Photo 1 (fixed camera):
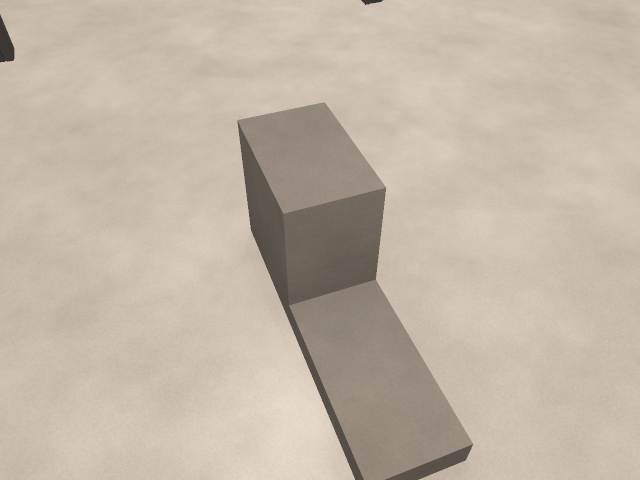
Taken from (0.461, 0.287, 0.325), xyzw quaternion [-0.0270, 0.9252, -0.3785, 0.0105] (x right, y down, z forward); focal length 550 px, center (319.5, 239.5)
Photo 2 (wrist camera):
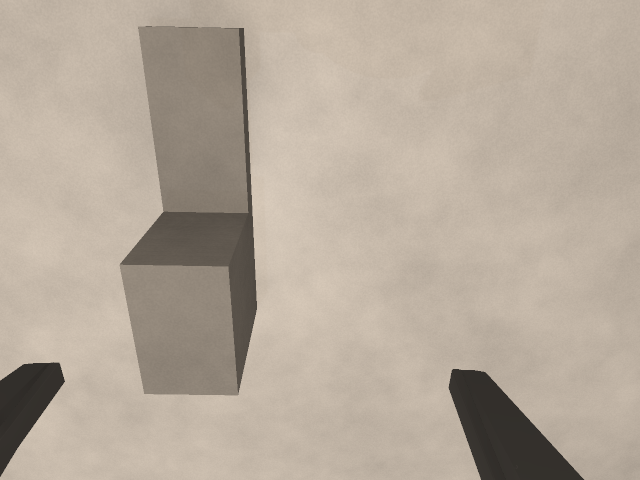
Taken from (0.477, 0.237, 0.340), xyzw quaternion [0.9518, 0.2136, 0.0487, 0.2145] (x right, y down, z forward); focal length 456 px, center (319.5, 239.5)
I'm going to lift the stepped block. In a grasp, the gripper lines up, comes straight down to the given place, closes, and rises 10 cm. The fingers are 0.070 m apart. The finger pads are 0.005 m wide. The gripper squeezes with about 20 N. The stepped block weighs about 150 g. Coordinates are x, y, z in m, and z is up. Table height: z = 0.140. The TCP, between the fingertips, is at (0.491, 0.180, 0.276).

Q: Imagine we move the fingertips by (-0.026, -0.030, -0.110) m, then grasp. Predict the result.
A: It's held firmly, and lifts cleanly.

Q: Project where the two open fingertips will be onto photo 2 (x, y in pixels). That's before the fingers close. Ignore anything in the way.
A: (119, 219) and (288, 222)
